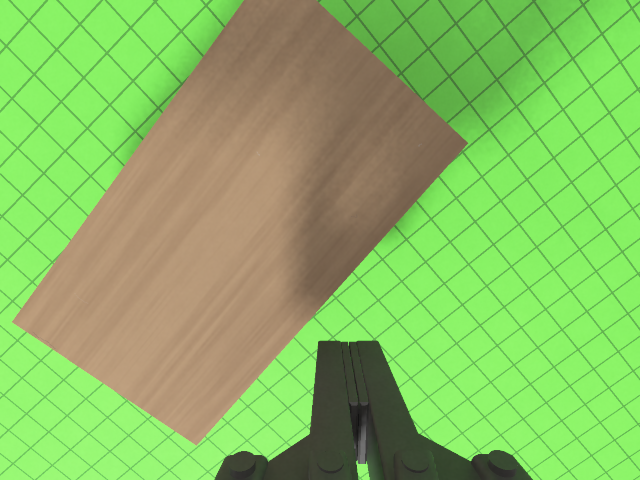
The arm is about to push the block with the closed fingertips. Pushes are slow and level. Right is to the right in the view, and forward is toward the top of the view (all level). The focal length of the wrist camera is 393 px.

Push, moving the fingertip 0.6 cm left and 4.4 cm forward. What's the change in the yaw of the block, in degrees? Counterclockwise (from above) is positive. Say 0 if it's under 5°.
23

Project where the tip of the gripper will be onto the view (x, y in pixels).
(327, 220)

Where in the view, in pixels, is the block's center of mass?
(247, 217)
